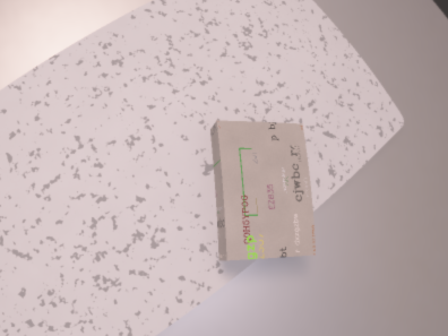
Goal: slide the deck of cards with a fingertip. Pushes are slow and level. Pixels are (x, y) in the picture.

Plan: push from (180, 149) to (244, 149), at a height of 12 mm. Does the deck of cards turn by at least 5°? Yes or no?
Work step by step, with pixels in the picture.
In the picture, it goes mostly right.
The center of mass is at (264, 190).
The push's line passes above the center of mass.
Pushing right, above the center of mass, turns it clockwise.
Answer: Yes
